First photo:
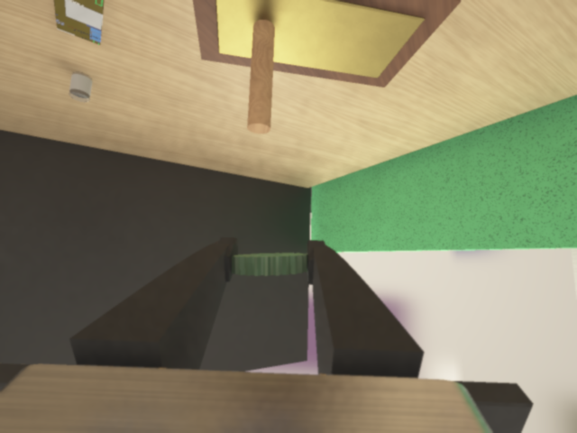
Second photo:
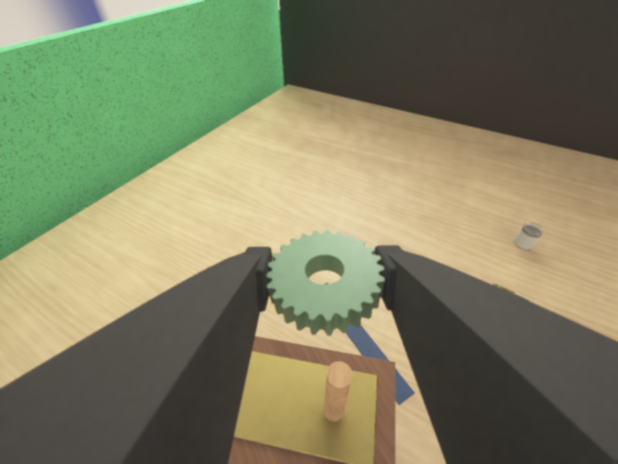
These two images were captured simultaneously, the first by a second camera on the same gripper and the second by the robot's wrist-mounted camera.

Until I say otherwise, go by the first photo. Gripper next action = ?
Swing the held cog's back end 3° left and 4° to the near side, pivoting on its leading end. Move the held cog 8 mm left and 5 mm to the near side. Then guide it straight on.
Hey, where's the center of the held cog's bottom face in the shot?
[270, 254]
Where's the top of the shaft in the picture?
[258, 128]
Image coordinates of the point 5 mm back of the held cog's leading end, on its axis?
[270, 265]
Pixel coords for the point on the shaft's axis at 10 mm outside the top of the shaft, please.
[257, 148]
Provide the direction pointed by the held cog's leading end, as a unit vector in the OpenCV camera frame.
[-0.02, -1.00, 0.08]
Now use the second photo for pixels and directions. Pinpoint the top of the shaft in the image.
[339, 374]
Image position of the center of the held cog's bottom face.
[325, 284]
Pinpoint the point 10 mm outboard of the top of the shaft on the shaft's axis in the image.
[340, 365]
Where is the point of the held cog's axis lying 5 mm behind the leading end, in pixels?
[324, 274]
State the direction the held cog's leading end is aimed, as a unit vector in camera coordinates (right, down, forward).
[0.06, 0.74, 0.66]
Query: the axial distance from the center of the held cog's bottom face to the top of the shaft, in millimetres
60
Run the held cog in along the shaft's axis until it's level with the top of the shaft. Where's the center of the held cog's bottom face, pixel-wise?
[321, 361]
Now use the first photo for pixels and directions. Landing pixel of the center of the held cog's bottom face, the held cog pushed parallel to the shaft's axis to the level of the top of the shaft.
[275, 134]
